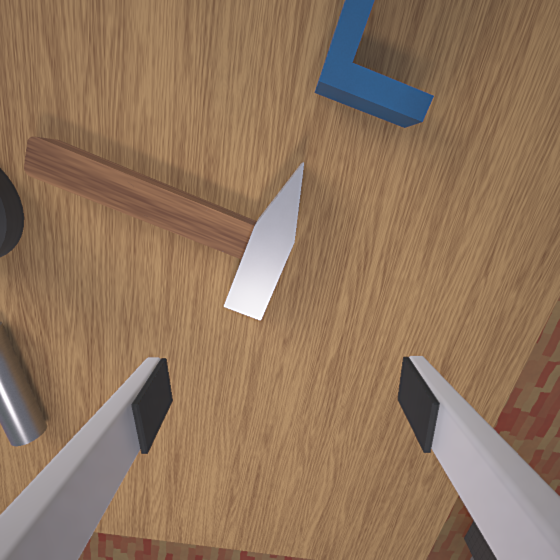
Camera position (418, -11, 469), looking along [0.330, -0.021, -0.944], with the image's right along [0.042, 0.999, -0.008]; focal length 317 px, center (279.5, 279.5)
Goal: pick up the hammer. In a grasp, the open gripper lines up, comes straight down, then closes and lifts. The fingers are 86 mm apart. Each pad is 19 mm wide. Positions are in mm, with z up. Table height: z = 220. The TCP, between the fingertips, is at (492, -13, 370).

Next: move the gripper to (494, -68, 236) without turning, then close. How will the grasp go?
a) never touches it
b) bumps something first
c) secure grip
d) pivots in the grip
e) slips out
b

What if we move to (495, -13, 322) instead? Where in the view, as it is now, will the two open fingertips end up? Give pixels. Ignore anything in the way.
(201, 325) and (367, 324)

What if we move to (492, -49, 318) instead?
(136, 320) and (298, 319)

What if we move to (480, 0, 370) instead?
(202, 351) and (440, 349)

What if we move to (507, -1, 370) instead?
(208, 410) and (428, 409)

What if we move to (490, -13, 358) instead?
(179, 356) and (390, 355)

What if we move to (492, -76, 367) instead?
(12, 379) and (232, 378)

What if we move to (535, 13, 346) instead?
(252, 421) and (428, 420)
